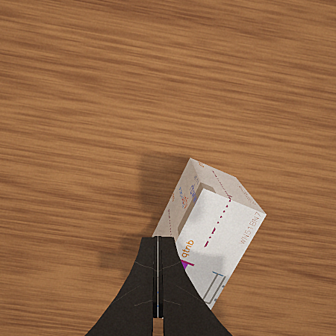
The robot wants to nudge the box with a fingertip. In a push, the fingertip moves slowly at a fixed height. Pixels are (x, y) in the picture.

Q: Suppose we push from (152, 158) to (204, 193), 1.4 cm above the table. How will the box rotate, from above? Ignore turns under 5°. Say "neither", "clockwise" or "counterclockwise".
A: clockwise
